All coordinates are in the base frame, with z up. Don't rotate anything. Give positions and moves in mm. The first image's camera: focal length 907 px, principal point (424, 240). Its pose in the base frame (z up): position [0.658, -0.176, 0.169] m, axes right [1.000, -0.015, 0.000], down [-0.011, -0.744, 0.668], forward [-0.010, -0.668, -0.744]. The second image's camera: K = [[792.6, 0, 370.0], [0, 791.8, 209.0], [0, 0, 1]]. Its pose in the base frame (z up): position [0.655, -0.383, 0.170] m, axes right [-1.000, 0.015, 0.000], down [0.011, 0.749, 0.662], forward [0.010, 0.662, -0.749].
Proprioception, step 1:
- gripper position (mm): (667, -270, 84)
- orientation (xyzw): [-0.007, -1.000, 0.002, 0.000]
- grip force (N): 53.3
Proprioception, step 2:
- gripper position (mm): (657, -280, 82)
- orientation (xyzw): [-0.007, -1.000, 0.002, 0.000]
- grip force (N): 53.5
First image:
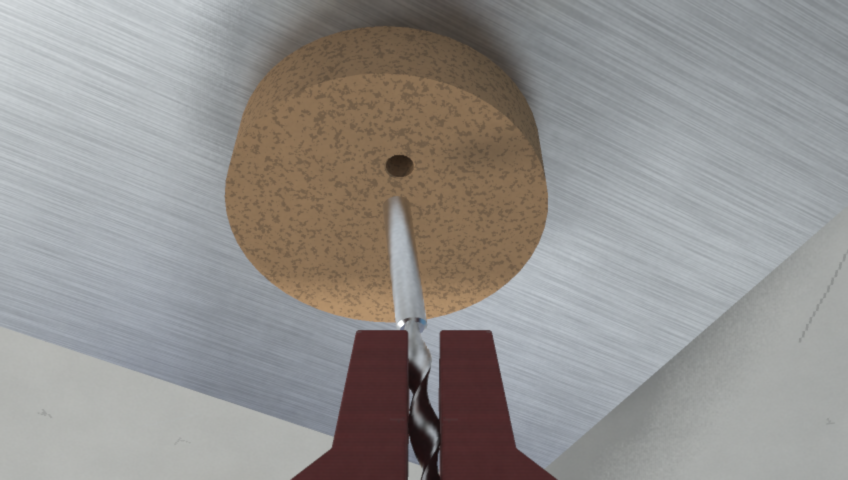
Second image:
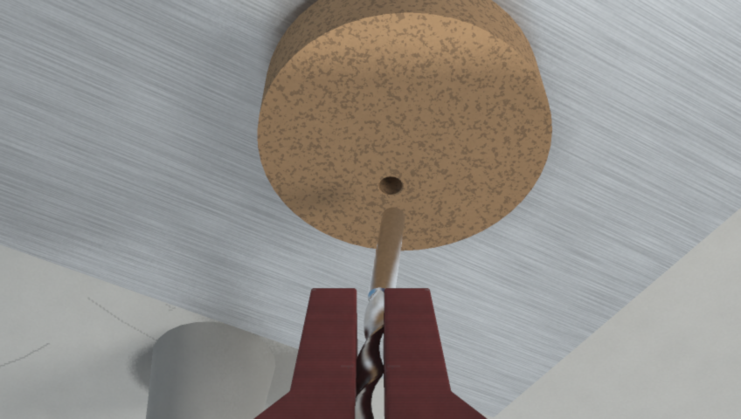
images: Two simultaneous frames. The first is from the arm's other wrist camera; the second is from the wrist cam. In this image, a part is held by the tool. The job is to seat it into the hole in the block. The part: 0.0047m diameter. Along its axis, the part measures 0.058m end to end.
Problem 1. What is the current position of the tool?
(657, -280, 82)

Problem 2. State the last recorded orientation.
[-0.007, -1.000, 0.002, 0.000]

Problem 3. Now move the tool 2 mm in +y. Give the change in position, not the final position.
(0, 2, 0)

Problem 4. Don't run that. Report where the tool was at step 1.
(667, -270, 84)
